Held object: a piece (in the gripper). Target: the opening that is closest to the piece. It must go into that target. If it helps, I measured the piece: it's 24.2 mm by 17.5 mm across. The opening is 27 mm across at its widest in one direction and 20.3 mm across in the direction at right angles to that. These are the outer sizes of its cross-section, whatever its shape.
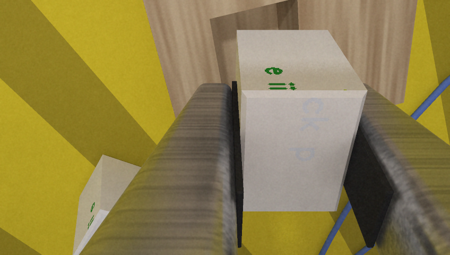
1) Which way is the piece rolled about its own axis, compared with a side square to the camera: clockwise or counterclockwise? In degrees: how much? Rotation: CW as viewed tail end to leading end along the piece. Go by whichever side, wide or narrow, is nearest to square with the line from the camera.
clockwise, 17°
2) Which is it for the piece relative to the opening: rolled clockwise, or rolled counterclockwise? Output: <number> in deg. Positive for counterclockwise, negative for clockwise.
-9
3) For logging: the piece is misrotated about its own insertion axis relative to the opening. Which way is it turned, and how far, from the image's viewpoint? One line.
clockwise 9 degrees
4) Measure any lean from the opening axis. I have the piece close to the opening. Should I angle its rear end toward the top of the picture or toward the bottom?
Top
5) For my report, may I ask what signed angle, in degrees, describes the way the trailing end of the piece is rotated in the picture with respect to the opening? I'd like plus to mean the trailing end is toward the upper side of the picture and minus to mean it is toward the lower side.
-3°
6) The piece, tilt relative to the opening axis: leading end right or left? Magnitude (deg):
right, 14°
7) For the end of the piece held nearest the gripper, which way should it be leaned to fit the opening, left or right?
right
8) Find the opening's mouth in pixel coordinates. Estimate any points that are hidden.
(260, 64)
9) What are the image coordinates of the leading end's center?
(276, 84)
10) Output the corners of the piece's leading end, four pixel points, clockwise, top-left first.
(240, 32), (322, 32), (307, 128), (237, 128)
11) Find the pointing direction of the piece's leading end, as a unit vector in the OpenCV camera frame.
[0.00, -0.57, 0.82]
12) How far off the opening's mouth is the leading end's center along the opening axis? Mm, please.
11.6 mm
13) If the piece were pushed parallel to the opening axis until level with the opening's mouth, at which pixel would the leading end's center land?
(258, 64)
